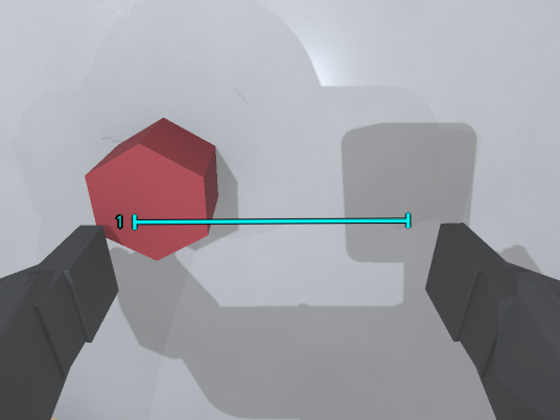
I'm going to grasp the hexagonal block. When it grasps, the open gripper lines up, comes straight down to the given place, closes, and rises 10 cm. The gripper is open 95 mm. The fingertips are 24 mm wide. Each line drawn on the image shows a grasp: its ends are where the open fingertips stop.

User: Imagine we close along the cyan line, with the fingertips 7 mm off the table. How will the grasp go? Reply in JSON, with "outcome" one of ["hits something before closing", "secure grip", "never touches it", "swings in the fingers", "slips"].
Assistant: {"outcome": "hits something before closing"}
